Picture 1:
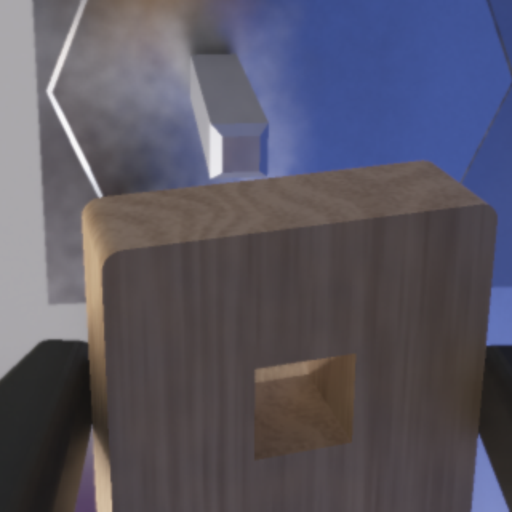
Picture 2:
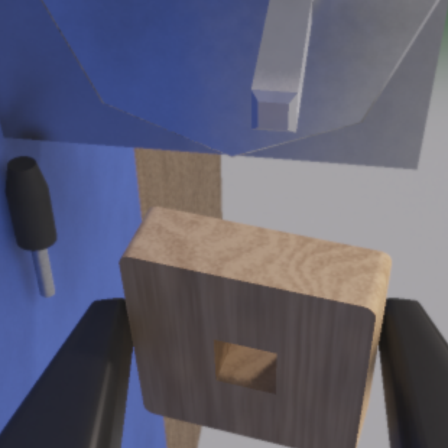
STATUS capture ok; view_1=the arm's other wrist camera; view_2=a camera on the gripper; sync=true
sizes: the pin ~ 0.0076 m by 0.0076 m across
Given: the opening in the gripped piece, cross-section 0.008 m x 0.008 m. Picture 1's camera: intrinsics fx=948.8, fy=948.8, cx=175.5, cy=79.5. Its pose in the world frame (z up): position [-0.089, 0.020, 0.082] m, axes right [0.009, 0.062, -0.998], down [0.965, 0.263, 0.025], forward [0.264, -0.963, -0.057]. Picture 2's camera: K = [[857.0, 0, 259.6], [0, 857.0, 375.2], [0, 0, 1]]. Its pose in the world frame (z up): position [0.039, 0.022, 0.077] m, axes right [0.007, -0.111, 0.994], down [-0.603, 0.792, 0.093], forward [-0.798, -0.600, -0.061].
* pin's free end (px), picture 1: [240, 154]
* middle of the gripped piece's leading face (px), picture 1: [264, 340]
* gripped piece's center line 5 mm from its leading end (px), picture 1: [284, 373]
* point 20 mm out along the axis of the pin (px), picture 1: [263, 220]
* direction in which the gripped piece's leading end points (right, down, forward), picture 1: [-0.24, -0.28, 0.93]
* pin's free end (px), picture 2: [273, 116]
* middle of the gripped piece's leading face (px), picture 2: [266, 314]
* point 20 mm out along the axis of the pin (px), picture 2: [259, 194]
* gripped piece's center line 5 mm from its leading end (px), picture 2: [255, 341]
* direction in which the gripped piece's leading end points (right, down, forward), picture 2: [0.28, -0.75, 0.60]
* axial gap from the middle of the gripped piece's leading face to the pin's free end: 43.8 mm
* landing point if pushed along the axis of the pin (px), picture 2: [294, 118]
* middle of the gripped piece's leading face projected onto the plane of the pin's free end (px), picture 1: [213, 154]
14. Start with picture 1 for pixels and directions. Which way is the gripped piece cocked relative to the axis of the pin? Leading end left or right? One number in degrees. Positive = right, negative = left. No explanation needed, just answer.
-10
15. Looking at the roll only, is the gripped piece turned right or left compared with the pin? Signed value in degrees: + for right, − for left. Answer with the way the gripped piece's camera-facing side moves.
-1
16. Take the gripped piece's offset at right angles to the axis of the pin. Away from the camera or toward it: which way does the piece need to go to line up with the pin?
away
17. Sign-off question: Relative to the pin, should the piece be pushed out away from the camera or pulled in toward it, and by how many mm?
Out away from the camera, 1.1 mm
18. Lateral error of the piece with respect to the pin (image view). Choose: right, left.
Left
